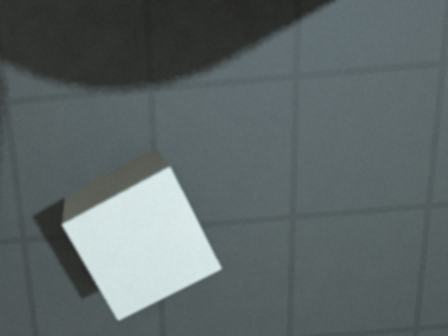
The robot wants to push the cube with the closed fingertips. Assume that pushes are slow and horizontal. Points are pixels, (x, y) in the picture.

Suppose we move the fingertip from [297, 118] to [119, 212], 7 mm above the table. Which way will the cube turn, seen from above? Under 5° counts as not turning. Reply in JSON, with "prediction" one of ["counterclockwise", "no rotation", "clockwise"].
{"prediction": "counterclockwise"}
